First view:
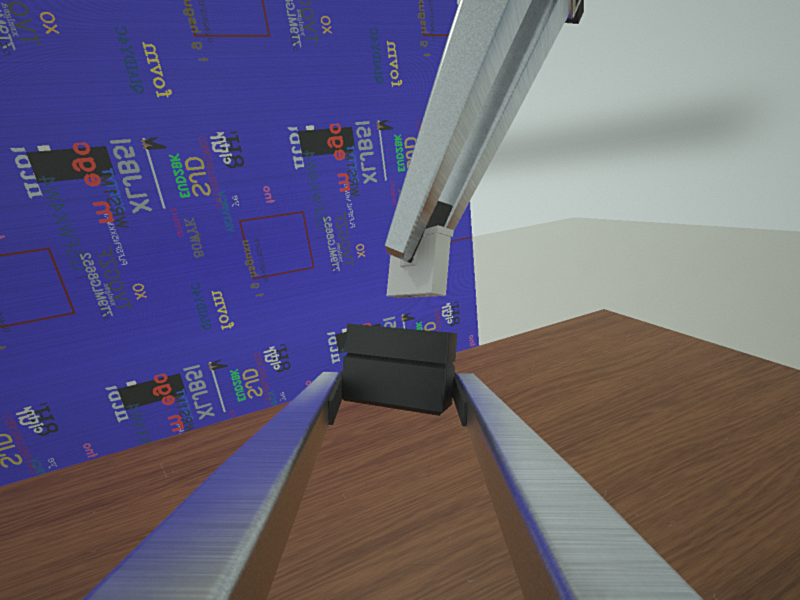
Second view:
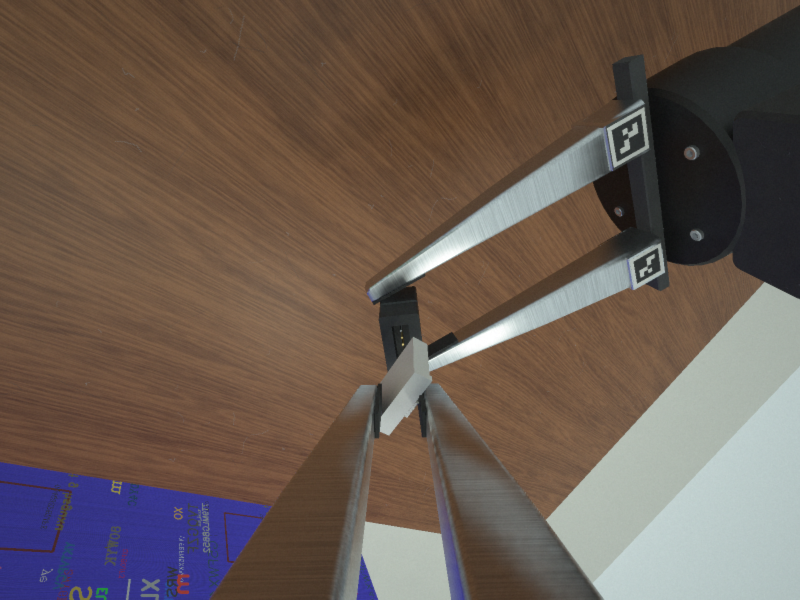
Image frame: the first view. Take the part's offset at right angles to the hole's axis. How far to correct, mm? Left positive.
2.7 mm
